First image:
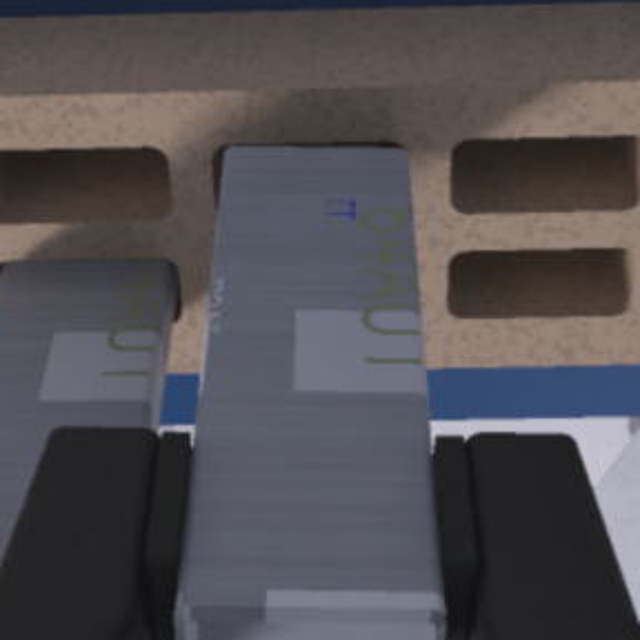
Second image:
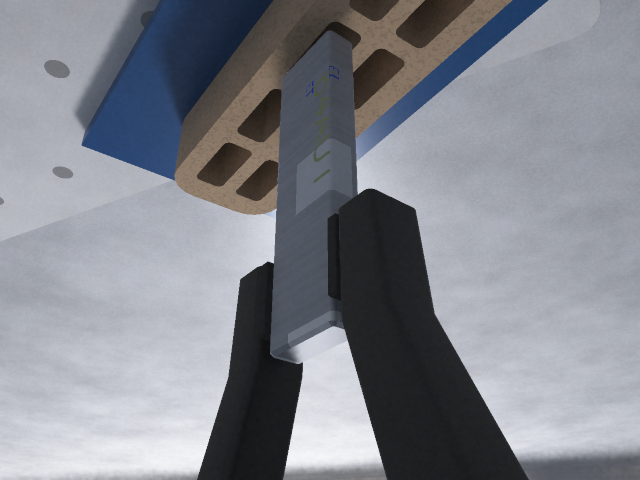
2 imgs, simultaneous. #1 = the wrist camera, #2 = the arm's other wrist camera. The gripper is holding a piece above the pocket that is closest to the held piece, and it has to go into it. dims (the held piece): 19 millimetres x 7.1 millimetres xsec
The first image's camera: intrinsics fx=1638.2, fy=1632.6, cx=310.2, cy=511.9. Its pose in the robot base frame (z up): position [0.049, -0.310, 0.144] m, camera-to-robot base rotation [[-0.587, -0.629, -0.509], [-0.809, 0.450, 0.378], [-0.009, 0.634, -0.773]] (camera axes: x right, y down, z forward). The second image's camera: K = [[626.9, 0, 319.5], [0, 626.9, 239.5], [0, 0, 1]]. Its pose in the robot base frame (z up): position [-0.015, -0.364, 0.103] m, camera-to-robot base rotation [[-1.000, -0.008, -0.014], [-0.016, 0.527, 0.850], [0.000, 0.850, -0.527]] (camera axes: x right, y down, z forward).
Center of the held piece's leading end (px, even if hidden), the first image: (316, 174)
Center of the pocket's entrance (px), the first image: (310, 180)
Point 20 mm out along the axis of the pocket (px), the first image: (308, 279)
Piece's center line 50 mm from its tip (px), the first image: (312, 469)
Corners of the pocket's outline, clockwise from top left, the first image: (210, 145), (408, 140), (407, 215), (215, 219)
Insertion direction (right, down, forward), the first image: [0.01, -0.63, 0.77]
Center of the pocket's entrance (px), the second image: (322, 56)
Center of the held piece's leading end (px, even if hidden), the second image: (316, 60)
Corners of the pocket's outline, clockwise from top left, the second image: (333, 18), (364, 37), (313, 90), (283, 75)
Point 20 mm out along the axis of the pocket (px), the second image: (323, 119)
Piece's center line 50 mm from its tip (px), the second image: (315, 243)
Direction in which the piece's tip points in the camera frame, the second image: [0.00, -0.85, 0.53]
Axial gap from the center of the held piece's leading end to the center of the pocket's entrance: 3.4 mm
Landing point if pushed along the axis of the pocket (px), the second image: (316, 50)
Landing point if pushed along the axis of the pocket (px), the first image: (316, 159)
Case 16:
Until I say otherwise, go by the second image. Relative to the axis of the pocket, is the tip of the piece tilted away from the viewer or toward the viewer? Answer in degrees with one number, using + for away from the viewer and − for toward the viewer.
0
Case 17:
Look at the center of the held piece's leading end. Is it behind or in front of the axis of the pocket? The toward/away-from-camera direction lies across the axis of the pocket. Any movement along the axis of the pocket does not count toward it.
In front
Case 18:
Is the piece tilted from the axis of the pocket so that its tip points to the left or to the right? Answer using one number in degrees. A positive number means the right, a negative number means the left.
0
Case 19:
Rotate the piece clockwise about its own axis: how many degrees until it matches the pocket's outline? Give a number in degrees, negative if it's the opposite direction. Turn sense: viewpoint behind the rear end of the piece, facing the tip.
-2
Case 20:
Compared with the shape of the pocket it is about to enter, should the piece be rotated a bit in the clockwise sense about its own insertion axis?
No
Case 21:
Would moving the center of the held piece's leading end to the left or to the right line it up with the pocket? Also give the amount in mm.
Right, 1.6 mm
